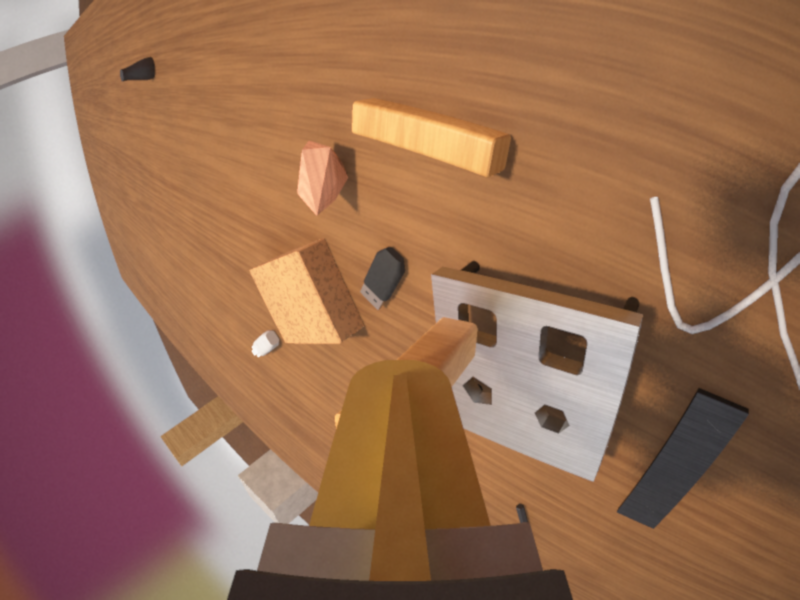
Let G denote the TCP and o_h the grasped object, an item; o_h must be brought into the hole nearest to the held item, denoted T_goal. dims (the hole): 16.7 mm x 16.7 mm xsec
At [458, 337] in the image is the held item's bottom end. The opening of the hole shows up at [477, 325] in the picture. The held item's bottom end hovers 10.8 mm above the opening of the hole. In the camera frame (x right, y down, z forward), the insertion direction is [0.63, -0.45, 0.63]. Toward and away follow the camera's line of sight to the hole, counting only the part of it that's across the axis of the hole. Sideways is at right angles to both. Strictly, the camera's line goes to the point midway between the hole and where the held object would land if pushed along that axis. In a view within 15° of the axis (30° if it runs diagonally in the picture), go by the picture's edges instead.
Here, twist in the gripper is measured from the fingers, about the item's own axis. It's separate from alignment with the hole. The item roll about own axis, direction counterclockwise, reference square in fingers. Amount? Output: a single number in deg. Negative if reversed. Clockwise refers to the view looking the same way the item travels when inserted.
0
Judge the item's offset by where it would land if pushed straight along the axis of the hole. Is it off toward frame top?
Yes
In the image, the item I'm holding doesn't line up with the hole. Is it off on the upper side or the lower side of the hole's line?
upper
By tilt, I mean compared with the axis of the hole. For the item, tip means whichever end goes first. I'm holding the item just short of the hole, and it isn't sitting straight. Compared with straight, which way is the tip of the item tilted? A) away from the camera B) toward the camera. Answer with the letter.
A
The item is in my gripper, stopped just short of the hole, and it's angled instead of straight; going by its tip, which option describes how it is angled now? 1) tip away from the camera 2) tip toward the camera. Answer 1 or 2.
1
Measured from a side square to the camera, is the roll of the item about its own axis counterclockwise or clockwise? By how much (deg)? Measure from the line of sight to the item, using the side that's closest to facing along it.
Counterclockwise, 33°
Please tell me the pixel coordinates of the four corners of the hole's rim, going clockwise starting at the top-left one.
[457, 301], [496, 311], [496, 349], [459, 337]
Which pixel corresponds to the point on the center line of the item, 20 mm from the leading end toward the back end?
[434, 363]
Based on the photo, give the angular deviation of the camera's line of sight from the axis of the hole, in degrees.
45°
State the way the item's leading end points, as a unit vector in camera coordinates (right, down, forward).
[0.48, -0.33, 0.81]
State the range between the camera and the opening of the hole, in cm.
15.1 cm
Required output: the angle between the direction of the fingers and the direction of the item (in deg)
29°
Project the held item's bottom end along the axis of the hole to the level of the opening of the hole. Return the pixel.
[473, 322]
